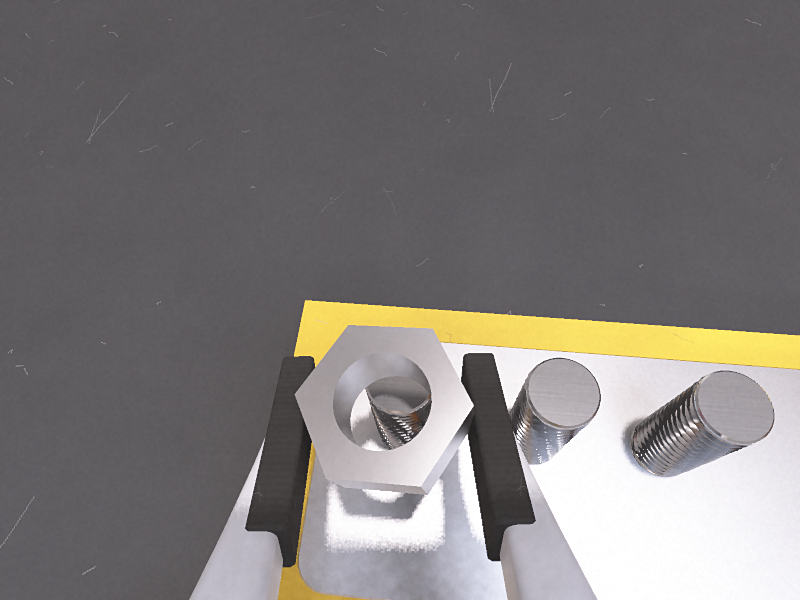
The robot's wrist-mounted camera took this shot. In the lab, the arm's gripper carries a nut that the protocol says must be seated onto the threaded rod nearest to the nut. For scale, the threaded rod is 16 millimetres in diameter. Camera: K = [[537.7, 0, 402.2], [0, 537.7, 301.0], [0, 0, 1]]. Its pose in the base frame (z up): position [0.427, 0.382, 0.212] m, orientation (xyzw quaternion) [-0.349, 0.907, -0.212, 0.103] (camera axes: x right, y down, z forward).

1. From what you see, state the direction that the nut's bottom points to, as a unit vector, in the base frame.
[-0.04, -0.09, -1.00]
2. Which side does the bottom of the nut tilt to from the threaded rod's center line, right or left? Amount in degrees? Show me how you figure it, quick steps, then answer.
Bottom at (393, 418)
10 mm back along its center line: (385, 405)
If it were straight, that would be at (390, 402)
The difference has a component of 5.4 px left
At about 5.95 px/mm, that's 5.4 / 5.95 = 0.9 mm
Its top leans asin(0.9 / 10) = 5° that way, so its bottom points right
So: Right, 5°
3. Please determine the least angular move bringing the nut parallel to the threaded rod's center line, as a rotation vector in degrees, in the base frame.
[5, -2, 0]
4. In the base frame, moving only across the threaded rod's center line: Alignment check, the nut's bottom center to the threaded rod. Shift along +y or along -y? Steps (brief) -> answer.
Move right ≈ 2.6 mm, along [-0.62, -0.78, 0.00]
Move to the far side ≈ 11.5 mm, along [0.78, -0.62, 0.00]
y: 2.6 × -0.78 + 11.5 × -0.62 = -9.2 mm
So: -y
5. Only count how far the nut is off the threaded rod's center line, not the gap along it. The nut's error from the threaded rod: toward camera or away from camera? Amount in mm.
Toward camera, 11.5 mm.
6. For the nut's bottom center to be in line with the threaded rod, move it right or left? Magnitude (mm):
Right, 2.6 mm
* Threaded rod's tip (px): (400, 377)
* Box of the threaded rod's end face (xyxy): [366, 346, 434, 411]
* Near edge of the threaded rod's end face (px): (405, 410)
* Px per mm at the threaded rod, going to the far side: 4.5
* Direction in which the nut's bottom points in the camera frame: [0.12, 0.42, 0.90]
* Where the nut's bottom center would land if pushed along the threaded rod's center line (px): (396, 433)
